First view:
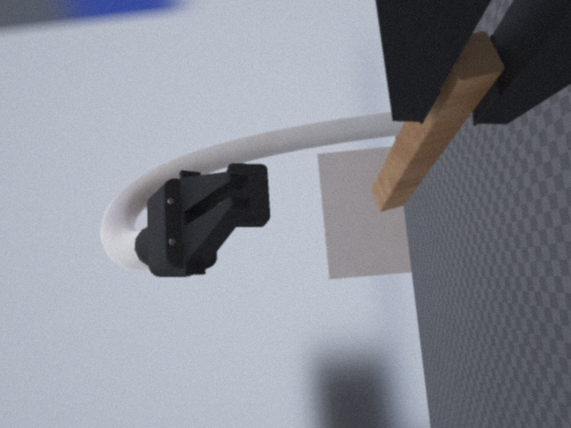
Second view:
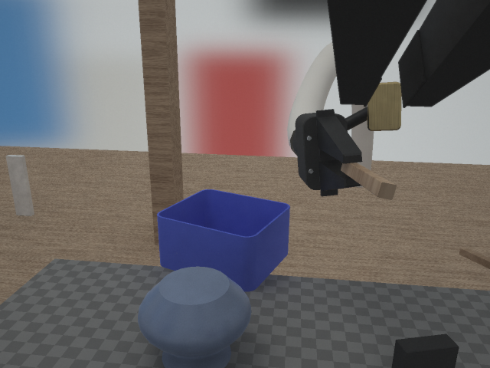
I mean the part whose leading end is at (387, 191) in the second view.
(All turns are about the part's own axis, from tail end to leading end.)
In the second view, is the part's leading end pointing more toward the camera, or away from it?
toward
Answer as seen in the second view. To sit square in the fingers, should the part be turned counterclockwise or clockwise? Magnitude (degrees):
18 deg counterclockwise
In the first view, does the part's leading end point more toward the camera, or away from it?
away
